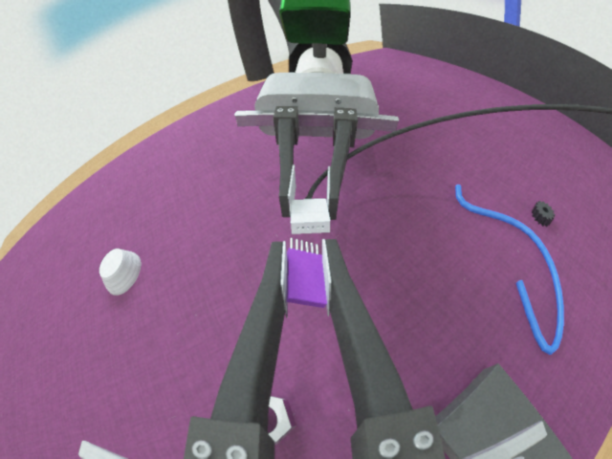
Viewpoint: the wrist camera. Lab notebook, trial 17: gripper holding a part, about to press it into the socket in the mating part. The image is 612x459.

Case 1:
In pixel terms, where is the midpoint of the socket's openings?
(310, 227)
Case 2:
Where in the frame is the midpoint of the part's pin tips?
(304, 241)
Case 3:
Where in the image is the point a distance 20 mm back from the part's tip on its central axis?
(305, 274)
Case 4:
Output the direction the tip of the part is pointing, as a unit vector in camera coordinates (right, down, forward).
[-0.01, -0.66, 0.75]
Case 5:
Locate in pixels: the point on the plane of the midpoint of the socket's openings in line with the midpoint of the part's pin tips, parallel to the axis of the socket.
(303, 227)
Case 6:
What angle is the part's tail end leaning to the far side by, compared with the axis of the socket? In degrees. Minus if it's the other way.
6
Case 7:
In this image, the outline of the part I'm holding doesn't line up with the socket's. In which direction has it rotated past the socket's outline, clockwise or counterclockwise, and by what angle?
Clockwise, 22°.
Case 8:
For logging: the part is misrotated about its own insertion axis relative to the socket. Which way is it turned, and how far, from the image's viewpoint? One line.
clockwise 22 degrees
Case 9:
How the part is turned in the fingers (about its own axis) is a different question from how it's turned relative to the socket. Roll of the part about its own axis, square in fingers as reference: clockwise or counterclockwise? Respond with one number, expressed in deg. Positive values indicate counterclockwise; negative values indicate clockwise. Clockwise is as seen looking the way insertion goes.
-22
